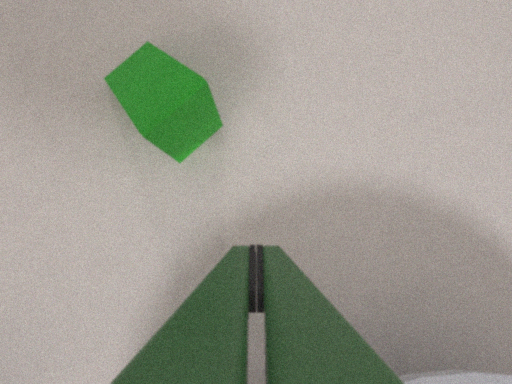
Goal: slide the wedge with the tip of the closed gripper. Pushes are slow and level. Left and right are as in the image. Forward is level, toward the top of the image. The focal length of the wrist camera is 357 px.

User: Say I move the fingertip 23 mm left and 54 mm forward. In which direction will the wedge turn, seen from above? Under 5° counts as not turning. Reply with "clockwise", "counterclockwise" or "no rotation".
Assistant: counterclockwise

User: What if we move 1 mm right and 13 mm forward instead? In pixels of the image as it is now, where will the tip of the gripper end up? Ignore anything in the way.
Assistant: (260, 210)
